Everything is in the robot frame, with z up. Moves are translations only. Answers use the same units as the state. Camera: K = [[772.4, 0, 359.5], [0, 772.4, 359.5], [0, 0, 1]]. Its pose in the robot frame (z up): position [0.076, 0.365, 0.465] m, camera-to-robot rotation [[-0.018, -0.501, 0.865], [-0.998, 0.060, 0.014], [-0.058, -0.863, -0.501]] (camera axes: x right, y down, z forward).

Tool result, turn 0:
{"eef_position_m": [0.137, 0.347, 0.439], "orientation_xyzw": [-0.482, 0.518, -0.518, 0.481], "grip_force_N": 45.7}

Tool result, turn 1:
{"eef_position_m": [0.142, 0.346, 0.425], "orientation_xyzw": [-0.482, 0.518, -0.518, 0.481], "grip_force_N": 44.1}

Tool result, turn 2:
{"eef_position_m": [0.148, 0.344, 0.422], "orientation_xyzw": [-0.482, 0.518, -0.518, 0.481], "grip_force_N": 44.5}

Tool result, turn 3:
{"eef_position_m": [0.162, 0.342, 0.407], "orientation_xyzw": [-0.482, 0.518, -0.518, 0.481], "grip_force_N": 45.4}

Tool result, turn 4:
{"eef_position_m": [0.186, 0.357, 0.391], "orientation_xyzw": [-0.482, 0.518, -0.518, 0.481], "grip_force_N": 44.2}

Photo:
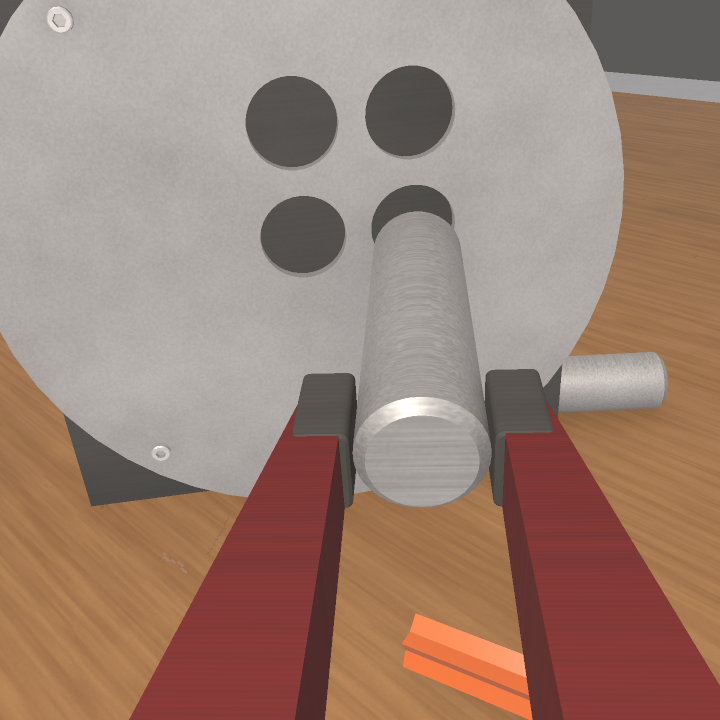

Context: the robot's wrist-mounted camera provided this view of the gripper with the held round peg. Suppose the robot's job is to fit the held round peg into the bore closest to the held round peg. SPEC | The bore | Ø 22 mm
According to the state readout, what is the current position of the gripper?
[0.186, 0.357, 0.391]

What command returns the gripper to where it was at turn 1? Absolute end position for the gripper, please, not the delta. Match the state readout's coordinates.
[0.142, 0.346, 0.425]

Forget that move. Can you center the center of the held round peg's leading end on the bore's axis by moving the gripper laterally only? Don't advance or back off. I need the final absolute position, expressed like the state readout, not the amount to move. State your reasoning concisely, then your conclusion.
Now at [0.186, 0.357, 0.391]
Move by [0.000, -0.001, 0.003]
x: 0.186 + 0.000 = 0.186
y: 0.357 - 0.001 = 0.356
z: 0.391 + 0.003 = 0.394
Answer: [0.186, 0.356, 0.394]
